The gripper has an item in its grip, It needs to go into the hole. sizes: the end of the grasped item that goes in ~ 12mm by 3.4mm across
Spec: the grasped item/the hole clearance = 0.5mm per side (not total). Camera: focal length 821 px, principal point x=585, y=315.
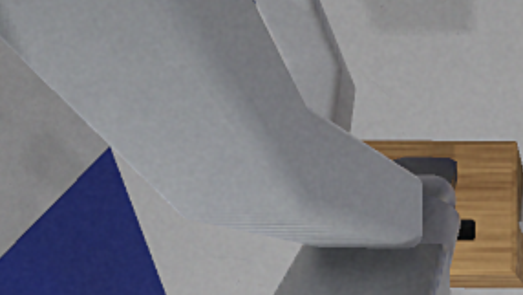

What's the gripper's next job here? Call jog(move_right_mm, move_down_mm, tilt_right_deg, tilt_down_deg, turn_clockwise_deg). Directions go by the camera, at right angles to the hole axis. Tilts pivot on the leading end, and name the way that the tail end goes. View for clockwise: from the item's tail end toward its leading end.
jog(2.1, 12.5, -1, -31, -1)
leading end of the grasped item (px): x=428, y=162
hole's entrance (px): x=442, y=230
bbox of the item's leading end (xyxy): [405, 156, 450, 169]
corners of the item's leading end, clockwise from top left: x=405, y=156, x=449, y=157, x=450, y=169, x=406, y=168
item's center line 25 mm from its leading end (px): x=408, y=213
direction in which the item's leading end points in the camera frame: [-0.04, -0.50, 0.86]
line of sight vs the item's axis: 21.3 degrees
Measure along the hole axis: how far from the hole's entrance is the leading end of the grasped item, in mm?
Unclear from nearly end-on: about 0 to 17 mm. A look from the side would settle it.
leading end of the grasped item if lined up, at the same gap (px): x=438, y=227
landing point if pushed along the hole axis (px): x=431, y=167
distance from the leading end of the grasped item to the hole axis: 12.7 mm
